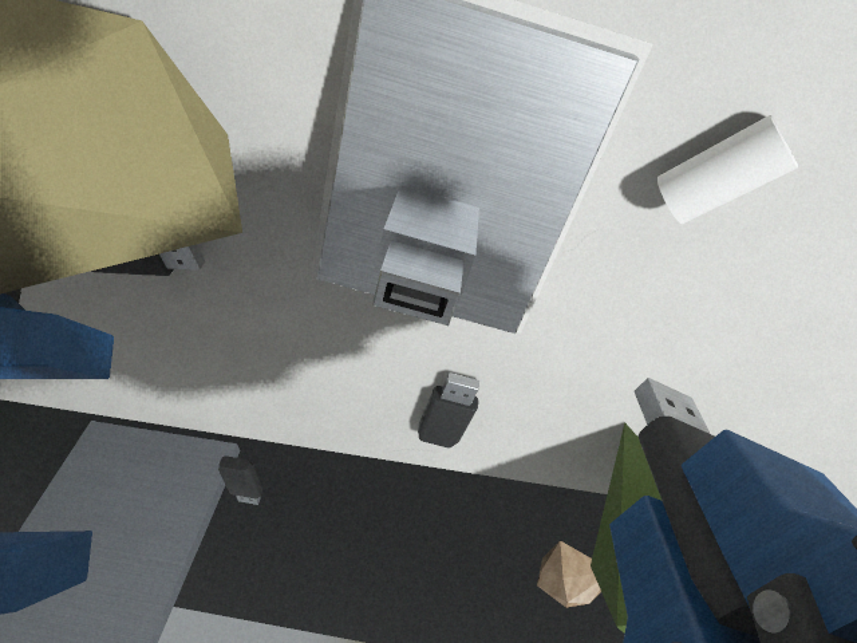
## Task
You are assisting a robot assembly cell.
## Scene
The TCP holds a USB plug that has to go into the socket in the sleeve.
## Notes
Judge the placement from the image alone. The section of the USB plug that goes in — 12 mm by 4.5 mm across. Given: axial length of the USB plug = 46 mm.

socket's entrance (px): (415, 300)
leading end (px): (662, 393)
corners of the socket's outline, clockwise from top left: (387, 281), (448, 298), (442, 318), (382, 301)
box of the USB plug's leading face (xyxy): [632, 376, 692, 410]
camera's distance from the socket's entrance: 10.8 cm
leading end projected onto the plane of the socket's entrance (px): (661, 391)
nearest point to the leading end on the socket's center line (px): (414, 302)
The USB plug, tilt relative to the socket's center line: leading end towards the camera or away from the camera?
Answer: towards
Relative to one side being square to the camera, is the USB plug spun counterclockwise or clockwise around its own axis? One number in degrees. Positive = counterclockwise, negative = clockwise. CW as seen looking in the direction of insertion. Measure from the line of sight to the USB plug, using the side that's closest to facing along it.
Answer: 31
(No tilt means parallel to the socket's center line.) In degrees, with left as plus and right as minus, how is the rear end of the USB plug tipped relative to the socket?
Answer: -5°
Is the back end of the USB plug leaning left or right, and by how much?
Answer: Right, 5°
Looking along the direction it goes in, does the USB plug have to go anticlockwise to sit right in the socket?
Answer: Yes
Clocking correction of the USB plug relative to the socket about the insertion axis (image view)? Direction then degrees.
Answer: CCW 14 deg
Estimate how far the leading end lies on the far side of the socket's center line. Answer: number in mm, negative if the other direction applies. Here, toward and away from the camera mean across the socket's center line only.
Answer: 29
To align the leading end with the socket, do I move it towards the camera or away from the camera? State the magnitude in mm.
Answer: towards, 29 mm
